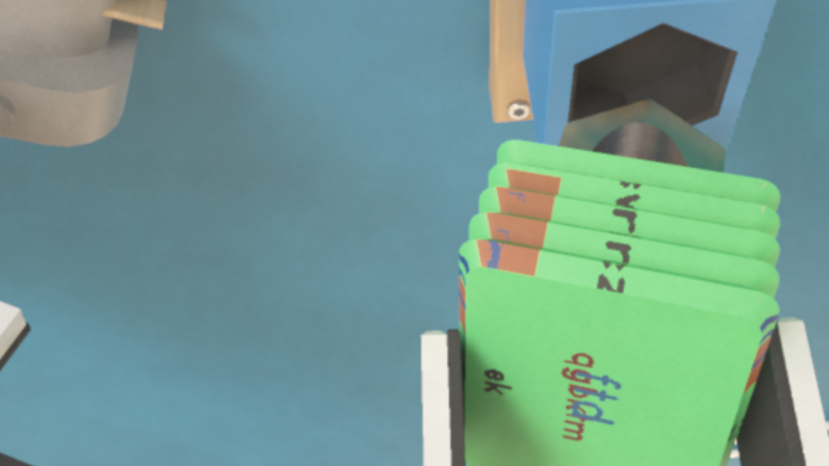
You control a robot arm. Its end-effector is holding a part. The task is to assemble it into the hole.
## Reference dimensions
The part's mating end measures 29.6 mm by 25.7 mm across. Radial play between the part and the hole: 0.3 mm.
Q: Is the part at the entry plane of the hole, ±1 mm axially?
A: No
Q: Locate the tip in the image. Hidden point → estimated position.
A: [639, 166]
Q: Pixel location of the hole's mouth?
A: [649, 90]
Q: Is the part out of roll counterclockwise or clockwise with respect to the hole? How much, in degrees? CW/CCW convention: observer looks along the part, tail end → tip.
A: 0°
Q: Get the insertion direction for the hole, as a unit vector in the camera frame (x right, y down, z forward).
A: [-0.06, -0.80, 0.60]
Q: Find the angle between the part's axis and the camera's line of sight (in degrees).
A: 39°
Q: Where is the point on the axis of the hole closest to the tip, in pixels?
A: [669, 161]
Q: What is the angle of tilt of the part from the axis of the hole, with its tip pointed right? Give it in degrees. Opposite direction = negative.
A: 15
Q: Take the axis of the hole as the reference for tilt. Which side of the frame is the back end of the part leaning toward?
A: Left
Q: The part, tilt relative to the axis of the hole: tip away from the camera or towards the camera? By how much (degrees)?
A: Away, 18°
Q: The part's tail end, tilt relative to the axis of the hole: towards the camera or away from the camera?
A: Towards
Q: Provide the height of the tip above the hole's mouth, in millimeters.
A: 16.3 mm
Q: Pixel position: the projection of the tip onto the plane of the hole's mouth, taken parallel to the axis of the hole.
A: [621, 95]
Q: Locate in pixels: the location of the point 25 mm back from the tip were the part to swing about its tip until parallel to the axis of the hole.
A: [671, 295]
